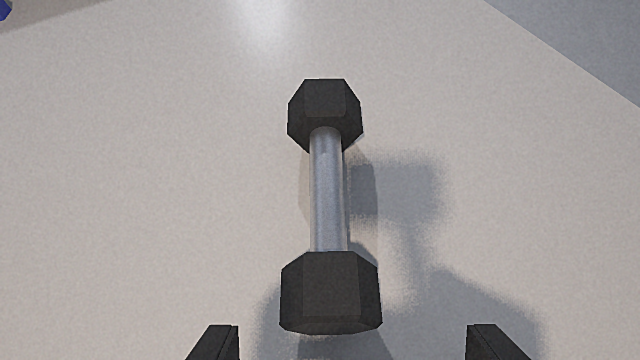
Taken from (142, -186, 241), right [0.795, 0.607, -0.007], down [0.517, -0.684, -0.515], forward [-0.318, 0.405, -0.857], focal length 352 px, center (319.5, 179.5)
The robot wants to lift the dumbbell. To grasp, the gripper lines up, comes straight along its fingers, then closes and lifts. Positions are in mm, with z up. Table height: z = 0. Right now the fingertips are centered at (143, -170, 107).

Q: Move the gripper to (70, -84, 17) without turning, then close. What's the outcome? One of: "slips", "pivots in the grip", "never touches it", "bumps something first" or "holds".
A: holds
